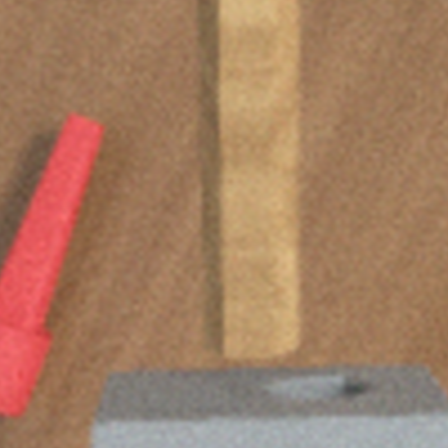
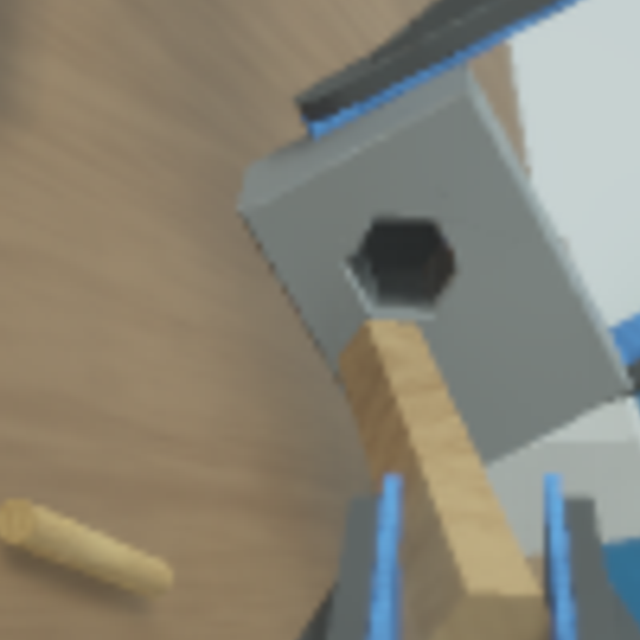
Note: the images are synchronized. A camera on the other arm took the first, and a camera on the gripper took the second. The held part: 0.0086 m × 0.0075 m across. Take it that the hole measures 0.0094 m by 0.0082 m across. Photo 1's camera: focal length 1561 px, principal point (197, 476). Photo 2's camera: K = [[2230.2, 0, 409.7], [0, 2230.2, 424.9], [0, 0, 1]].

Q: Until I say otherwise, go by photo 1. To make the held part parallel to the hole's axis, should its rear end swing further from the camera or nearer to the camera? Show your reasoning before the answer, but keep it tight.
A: If it were straight, the held part would be seen about 80° from end-on
It's seen about 74° from end-on
Its rear end leans 80 - 74 = 6° nearer to the camera, so its leading end points further from the camera
Answer: further
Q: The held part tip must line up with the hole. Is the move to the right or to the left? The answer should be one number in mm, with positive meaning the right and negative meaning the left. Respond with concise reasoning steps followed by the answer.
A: Leading end at (250, 347), hole at (320, 387)
Gap along the axis ≈ 2.9 mm
Pushed straight in, it lands at (251, 377)
Its miss has a component of 68.9 px to the left
Scale that way ≈ 10.95 px/mm
Offset = 68.9 / 10.95 = 6.3 mm
Answer: +6.3
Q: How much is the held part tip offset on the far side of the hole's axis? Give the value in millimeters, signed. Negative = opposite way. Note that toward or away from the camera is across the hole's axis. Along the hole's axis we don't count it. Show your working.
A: Photo 1: leading end at (250, 347), hole at (320, 387)
Photo 2: leading end at (386, 363), hole at (402, 267)
Let g be the gap along the axis, d the offset away from photo 1's camera, and s the offset to the right in photo 1
s ≈ -6.3 mm
In photo 1 it looks 3.8 mm out along the axis: 0.98 g + 0.21 d = 3.8
In photo 2 it looks -2.1 mm across the axis (right is positive): -0.93 d - 0.36 s = -2.1
Solving: g = 2.9 mm, d = 4.7 mm
Answer: +4.7
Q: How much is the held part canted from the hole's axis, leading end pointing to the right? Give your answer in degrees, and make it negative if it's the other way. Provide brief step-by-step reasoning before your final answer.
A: Leading end at (250, 347)
30 mm back along its center line: (247, 9)
If it were straight, that would be at (245, 8)
The difference has a component of 2.8 px to the right
At about 11.54 px/mm, that's 2.8 / 11.54 = 0.2 mm
Its rear end leans asin(0.2 / 30) = 0° that way
Answer: 0
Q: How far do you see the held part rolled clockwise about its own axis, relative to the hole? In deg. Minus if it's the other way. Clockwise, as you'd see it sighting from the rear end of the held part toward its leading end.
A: +5
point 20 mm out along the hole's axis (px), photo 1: (319, 160)
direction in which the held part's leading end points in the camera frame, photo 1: [0.02, 0.94, 0.35]
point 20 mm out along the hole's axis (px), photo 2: (408, 334)
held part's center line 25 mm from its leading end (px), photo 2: (418, 447)
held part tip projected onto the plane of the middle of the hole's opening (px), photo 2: (385, 353)
